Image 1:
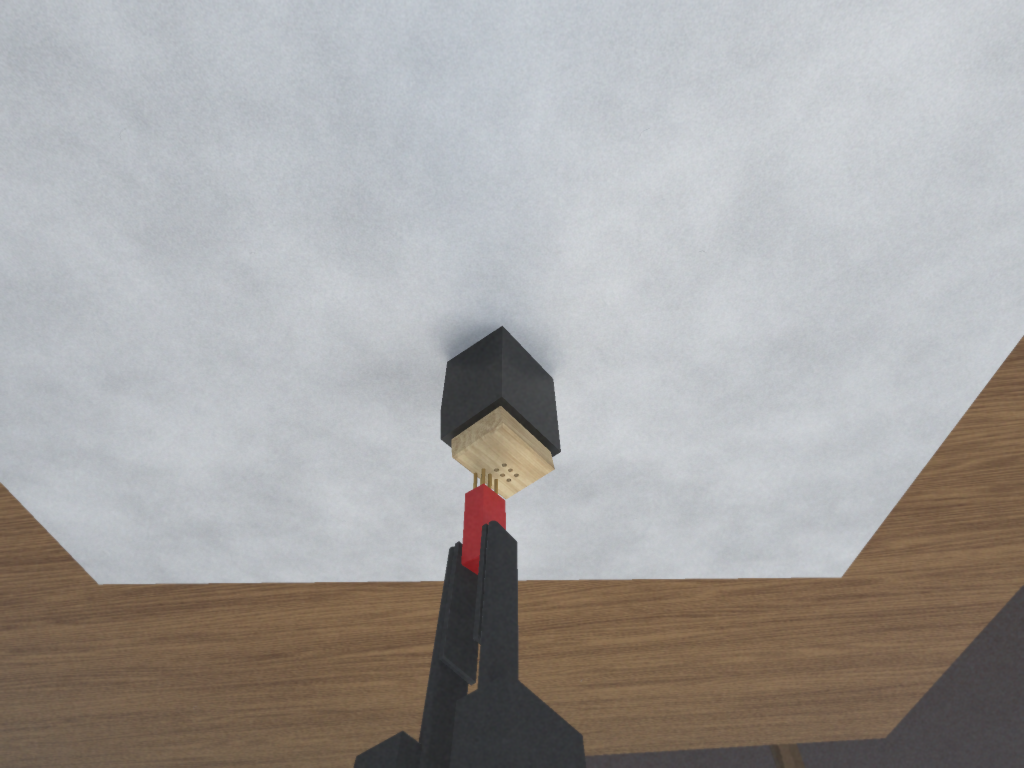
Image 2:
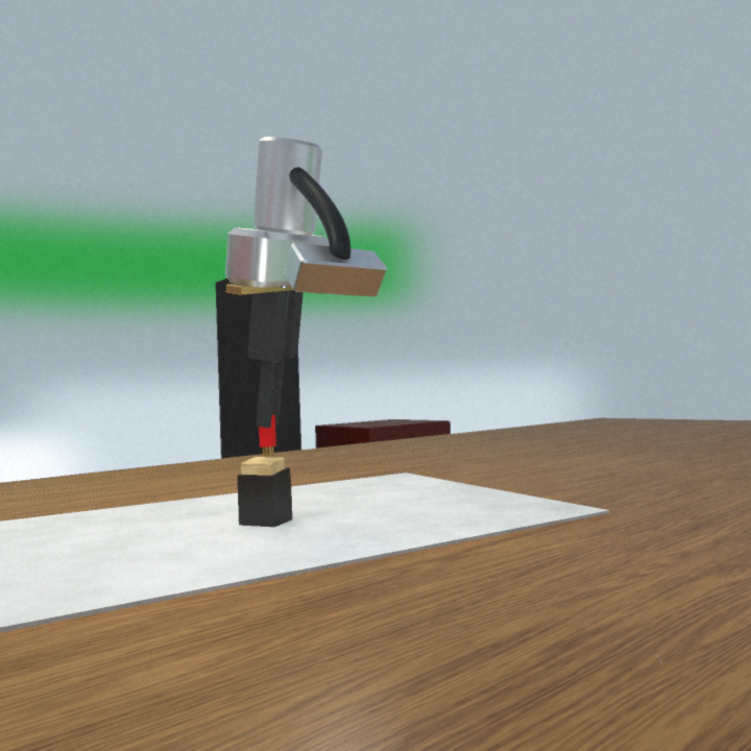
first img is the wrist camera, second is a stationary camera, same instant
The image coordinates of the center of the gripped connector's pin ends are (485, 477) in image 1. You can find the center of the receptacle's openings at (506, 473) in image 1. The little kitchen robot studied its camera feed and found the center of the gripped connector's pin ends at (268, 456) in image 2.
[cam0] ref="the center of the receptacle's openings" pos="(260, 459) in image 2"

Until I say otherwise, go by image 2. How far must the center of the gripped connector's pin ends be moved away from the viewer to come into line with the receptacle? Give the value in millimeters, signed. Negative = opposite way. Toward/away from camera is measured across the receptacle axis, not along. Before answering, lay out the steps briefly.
Image 2: tip at (268, 456), receptacle at (260, 459)
Image 1: tip at (485, 477), receptacle at (506, 473)
Let g be the gap along the axis, d the offset away from image 2's camera, and s the offset to the right in image 2
s ≈ 7.0 mm
In image 2 it looks 1.9 mm out along the axis: 0.98 g + 0.21 d = 1.9
In image 1 it looks 0.4 mm out along the axis: 0.72 g + 0.64 d - 0.29 s = 0.4
Solving: g = 1.5 mm, d = 2.1 mm
Final answer: -2.1
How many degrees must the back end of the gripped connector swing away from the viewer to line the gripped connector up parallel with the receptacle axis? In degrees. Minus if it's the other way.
-5
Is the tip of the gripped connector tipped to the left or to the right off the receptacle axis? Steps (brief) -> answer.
Tip at (268, 456)
20 mm back along its center line: (267, 433)
If it were straight, that would be at (266, 433)
The difference has a component of 1.4 px to the right
At about 1.18 px/mm, that's 1.4 / 1.18 = 1.2 mm
Its back end leans asin(1.2 / 20) = 3° that way, so its tip points to the left
Final answer: Left
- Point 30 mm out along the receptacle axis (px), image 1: (515, 543)
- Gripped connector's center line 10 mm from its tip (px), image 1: (485, 500)
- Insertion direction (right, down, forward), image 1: [-0.11, -0.59, 0.80]
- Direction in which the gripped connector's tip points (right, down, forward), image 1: [-0.02, -0.64, 0.77]
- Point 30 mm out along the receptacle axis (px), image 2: (256, 425)
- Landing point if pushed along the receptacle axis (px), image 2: (268, 457)
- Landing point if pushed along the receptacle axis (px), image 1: (485, 473)
